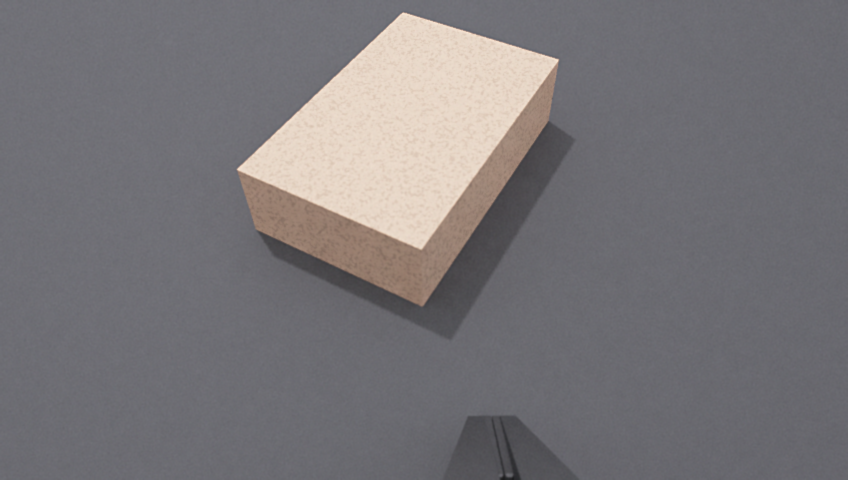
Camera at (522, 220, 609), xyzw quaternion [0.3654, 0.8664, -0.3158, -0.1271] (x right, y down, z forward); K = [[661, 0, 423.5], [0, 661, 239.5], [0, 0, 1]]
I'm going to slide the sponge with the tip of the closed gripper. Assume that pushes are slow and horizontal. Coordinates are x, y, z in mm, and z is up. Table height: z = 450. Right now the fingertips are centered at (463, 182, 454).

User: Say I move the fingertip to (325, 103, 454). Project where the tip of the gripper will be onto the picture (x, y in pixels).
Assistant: (568, 54)

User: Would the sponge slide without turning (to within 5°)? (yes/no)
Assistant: yes

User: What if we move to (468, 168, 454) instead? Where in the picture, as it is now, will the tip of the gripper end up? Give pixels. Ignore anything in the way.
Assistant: (435, 403)

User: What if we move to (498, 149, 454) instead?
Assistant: (294, 432)

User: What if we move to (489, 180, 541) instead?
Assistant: (390, 263)
